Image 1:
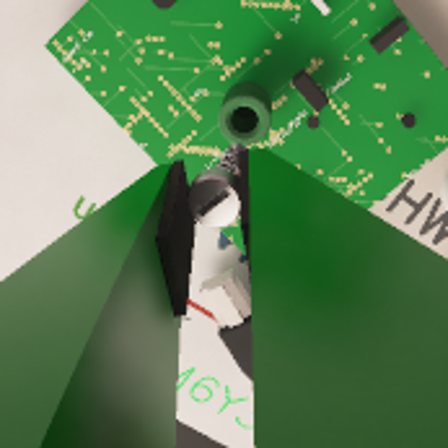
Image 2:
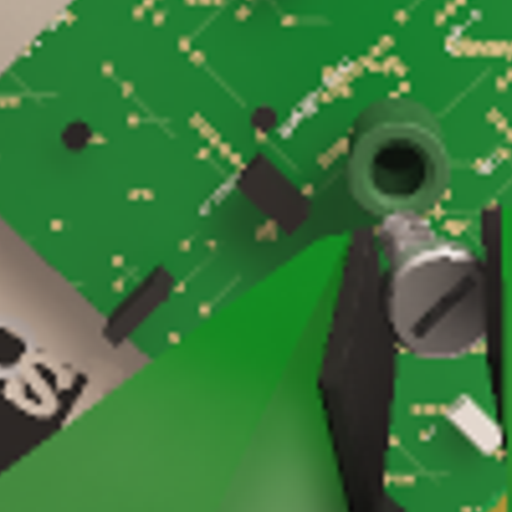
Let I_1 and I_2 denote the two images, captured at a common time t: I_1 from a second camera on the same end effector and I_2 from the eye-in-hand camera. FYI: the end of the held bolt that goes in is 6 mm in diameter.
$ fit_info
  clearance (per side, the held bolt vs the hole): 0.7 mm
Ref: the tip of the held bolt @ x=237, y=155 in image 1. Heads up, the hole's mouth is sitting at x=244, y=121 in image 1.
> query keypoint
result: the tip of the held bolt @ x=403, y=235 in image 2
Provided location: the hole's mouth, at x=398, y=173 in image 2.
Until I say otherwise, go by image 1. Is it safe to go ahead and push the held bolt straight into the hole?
Not yet. Swing the held bolt's rear end 6.2 degrees to the right and 3.0 degrees nearer to the camera, pivoting on its leading end. Then guide it straight in.
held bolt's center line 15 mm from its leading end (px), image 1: x=224, y=180
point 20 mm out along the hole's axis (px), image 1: x=239, y=145
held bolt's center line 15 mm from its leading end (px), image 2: x=424, y=273
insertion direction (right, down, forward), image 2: [-0.13, -0.35, 0.93]
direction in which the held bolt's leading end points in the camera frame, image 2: [-0.25, -0.32, 0.92]
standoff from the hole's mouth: 28 mm
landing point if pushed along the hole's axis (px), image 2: x=398, y=173
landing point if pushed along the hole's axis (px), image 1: x=244, y=121

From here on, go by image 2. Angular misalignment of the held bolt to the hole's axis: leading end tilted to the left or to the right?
left

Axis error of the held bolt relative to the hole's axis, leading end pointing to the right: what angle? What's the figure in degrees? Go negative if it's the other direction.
-6.7
